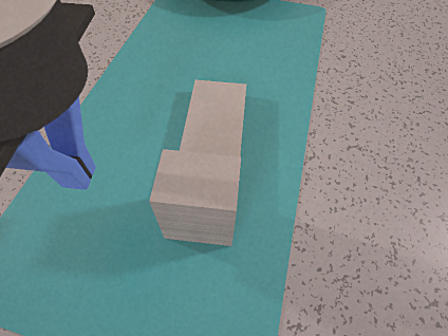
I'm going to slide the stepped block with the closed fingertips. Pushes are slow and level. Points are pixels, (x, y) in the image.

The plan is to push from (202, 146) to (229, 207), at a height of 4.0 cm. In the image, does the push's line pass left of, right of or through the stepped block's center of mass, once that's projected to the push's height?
Through it

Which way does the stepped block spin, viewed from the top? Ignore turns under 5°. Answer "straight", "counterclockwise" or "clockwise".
straight
